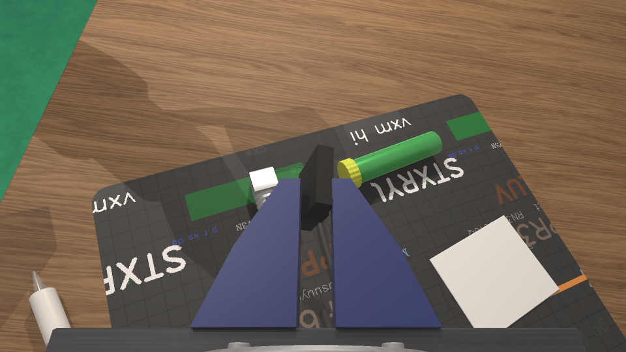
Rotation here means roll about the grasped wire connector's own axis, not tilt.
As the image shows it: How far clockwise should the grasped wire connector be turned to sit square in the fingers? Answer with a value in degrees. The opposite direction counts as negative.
-19
